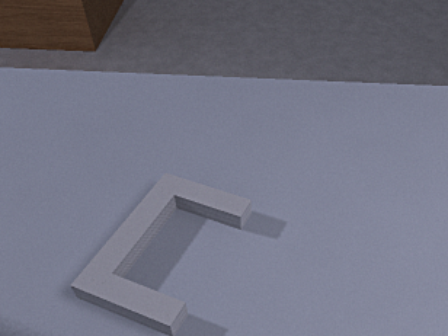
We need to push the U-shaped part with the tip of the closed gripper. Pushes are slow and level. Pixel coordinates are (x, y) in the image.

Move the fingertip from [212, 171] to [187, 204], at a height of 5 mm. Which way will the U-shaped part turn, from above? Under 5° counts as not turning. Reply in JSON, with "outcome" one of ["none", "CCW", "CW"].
{"outcome": "none"}
